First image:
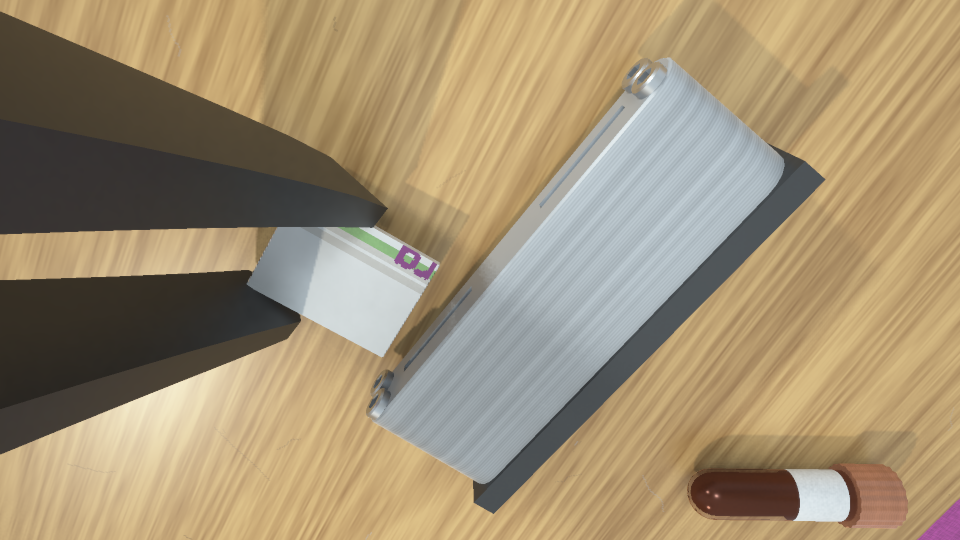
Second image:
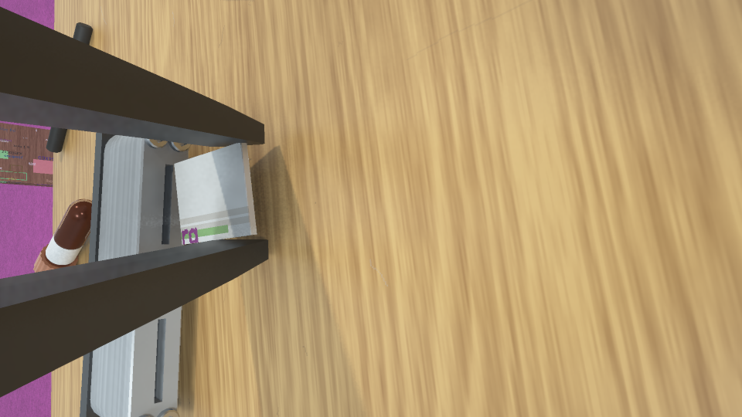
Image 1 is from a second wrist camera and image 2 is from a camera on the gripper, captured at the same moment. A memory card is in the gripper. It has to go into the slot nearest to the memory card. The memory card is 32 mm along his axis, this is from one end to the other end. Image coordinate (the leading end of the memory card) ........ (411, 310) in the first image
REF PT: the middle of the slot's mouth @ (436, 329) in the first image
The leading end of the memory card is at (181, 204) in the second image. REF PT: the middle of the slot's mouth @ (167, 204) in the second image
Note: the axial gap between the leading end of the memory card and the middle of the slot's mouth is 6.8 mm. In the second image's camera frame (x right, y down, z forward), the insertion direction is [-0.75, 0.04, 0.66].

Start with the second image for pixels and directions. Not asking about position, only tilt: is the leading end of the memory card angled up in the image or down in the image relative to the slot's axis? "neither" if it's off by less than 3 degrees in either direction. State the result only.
down
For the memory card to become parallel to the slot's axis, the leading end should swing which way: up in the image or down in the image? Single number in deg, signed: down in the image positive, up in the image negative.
-6
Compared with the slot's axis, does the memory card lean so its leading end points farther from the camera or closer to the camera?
closer
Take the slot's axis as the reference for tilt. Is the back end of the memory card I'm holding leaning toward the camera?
No.
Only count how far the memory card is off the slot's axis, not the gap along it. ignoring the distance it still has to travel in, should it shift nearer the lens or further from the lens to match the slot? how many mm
nearer the lens, 0.9 mm
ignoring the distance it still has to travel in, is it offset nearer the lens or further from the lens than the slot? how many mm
further from the lens, 0.9 mm
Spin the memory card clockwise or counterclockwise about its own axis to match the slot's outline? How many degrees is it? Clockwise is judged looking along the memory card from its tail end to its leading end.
6 degrees clockwise
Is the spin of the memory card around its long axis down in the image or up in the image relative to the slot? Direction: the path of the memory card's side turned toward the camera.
down
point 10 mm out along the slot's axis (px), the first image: (398, 304)
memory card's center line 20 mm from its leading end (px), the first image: (326, 264)
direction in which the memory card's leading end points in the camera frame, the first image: [0.85, 0.49, 0.17]
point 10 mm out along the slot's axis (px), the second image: (183, 203)
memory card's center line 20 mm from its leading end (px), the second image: (221, 194)
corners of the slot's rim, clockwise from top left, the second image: (165, 164), (173, 165), (169, 244), (161, 244)
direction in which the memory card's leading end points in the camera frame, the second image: [-0.78, 0.13, 0.61]
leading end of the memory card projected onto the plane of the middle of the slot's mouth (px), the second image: (170, 204)
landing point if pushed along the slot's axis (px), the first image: (437, 327)
